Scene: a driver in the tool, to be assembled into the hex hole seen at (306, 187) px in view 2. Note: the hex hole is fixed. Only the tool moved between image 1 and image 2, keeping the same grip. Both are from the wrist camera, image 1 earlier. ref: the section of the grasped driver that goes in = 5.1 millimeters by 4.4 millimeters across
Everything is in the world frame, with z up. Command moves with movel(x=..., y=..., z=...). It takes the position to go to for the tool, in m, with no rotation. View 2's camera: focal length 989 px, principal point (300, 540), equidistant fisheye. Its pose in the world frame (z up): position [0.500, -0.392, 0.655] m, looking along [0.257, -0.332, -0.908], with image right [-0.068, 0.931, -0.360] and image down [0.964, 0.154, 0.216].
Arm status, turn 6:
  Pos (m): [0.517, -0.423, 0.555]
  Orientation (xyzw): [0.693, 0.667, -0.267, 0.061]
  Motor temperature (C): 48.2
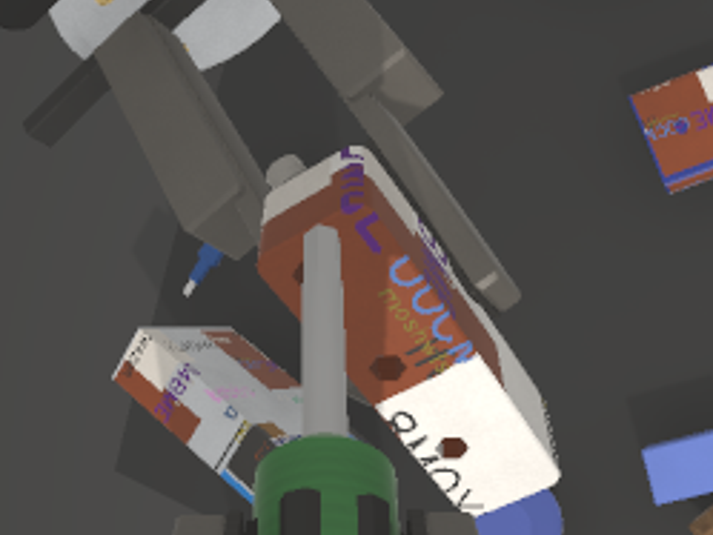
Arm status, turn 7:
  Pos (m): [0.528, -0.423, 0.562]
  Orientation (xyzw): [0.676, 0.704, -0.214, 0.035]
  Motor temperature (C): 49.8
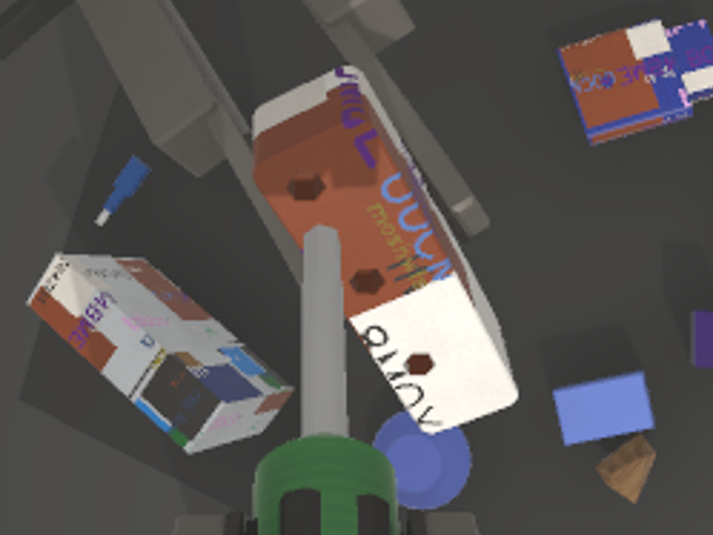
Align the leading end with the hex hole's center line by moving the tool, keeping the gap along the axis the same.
movel(x=0.532, y=-0.425, z=0.560)
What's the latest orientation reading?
[0.676, 0.704, -0.214, 0.035]
